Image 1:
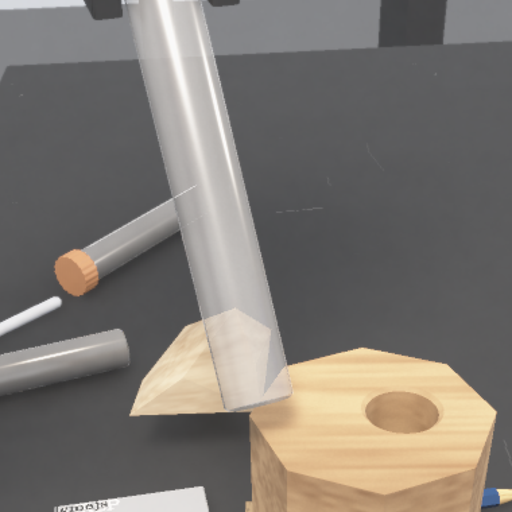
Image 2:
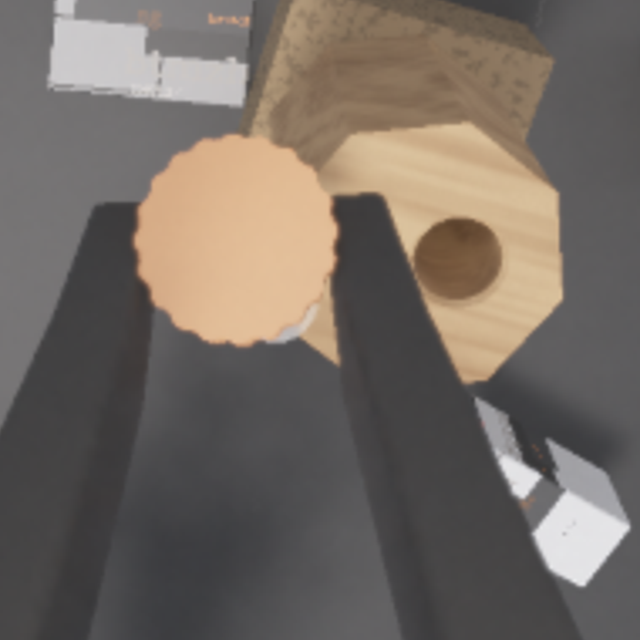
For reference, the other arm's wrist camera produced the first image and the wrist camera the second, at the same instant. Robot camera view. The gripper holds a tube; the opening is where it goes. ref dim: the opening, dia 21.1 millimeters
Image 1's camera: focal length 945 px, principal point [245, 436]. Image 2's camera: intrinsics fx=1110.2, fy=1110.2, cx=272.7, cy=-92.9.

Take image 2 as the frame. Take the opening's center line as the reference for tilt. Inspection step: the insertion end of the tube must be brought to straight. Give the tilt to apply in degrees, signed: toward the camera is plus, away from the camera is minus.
33°
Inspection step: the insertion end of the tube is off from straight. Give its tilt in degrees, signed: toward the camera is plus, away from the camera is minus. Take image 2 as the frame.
-33°
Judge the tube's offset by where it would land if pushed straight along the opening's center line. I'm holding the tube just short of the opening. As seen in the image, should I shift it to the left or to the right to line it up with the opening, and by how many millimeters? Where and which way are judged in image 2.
To the right, 42.4 mm
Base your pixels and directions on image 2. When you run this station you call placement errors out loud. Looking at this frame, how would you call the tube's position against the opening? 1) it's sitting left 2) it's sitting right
1
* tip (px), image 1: [259, 404]
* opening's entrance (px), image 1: [402, 408]
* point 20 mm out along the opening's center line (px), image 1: [407, 349]
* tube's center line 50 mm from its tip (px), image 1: [215, 221]
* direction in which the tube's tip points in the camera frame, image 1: [0.24, 0.97, 0.10]
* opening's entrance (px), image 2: [459, 261]
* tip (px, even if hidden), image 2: [275, 295]
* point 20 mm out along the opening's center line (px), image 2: [476, 308]
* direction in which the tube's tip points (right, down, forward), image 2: [0.04, 0.38, 0.92]
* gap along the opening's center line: 12.2 mm
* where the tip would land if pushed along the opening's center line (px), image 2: [274, 267]
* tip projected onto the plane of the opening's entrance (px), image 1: [260, 439]
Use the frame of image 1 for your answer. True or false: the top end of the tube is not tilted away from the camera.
False
